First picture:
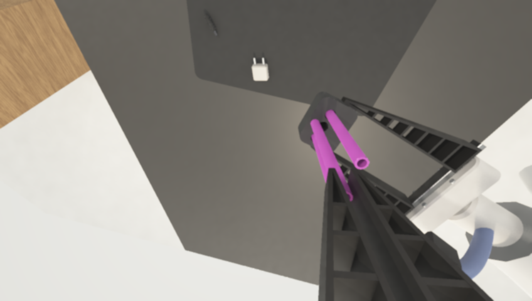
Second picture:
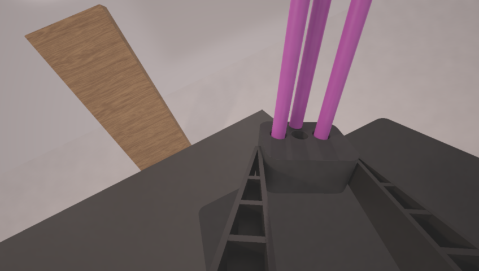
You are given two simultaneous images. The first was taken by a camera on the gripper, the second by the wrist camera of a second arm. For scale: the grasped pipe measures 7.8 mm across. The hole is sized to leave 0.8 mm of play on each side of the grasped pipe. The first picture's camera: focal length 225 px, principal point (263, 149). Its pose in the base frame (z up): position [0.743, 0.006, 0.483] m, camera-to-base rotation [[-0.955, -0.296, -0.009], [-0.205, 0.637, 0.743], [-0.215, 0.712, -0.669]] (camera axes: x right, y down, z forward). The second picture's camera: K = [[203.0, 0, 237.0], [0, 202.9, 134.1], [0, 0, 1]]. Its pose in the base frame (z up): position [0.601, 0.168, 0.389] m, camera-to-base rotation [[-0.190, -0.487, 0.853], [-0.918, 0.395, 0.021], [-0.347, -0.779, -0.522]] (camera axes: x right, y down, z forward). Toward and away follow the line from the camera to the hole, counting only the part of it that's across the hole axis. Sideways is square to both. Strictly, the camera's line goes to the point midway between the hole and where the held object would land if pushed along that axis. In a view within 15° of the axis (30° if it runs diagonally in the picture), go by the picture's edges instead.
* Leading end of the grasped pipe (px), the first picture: (314, 123)
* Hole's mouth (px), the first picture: (323, 126)
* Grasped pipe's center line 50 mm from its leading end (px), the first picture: (324, 146)
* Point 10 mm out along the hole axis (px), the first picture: (324, 130)
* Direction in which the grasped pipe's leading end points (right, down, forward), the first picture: [0.07, -0.44, 0.90]
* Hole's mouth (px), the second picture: (299, 134)
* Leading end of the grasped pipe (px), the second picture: (295, 125)
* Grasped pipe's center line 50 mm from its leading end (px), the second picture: (314, 35)
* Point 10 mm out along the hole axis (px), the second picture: (303, 119)
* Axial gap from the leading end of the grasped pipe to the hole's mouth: 0.9 mm
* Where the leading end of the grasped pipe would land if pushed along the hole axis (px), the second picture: (295, 126)
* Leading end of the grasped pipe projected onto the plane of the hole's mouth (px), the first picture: (314, 122)
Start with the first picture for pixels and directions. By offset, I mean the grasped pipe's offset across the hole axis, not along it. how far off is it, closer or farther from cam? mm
closer, 6.7 mm
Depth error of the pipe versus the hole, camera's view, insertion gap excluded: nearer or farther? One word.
nearer
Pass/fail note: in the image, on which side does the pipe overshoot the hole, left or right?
Left
